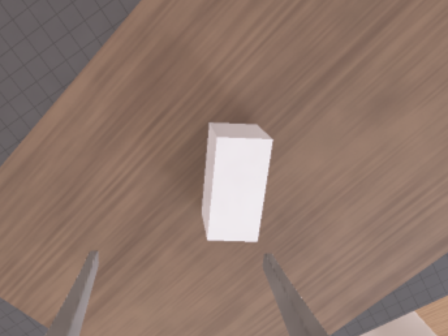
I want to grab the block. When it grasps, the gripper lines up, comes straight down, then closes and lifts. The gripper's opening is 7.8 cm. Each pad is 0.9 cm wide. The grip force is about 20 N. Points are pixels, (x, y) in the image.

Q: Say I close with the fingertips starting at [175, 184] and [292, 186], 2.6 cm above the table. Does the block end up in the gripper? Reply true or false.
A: true
